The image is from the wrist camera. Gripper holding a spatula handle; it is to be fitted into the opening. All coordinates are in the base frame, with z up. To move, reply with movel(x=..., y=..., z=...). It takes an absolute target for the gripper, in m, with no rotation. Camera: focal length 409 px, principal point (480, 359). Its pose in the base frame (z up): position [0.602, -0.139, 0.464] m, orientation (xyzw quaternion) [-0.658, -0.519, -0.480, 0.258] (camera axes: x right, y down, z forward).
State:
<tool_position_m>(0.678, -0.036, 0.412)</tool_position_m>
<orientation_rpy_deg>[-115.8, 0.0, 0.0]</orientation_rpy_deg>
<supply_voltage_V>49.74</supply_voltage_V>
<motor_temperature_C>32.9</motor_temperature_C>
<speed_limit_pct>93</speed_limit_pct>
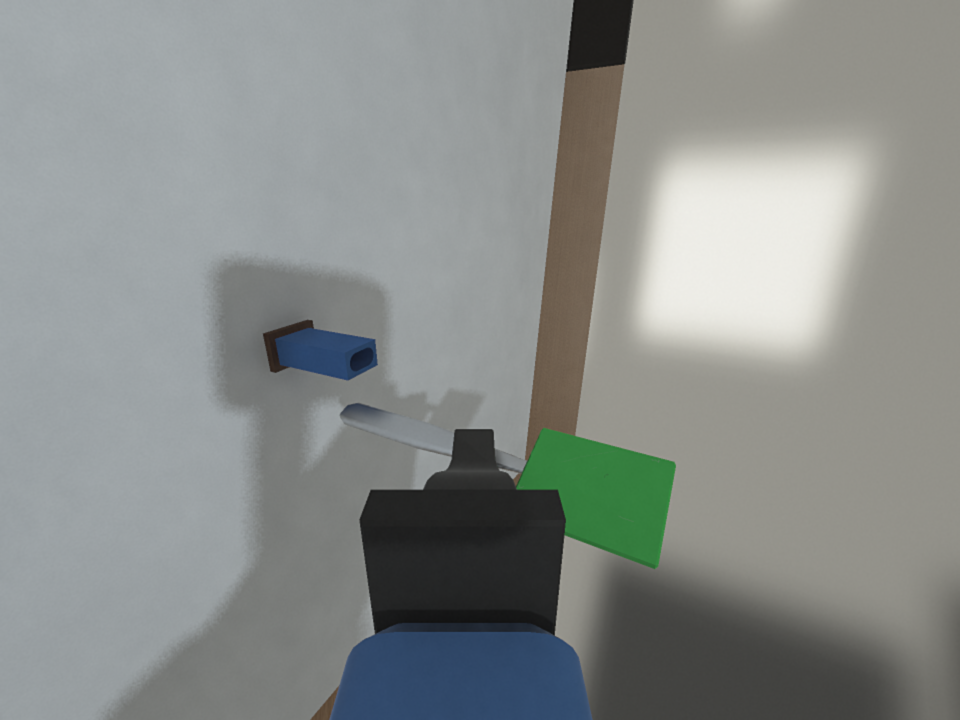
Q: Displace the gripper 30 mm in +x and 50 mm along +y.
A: movel(x=0.708, y=0.014, z=0.412)
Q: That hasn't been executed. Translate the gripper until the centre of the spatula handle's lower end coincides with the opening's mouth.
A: movel(x=0.661, y=-0.023, z=0.412)
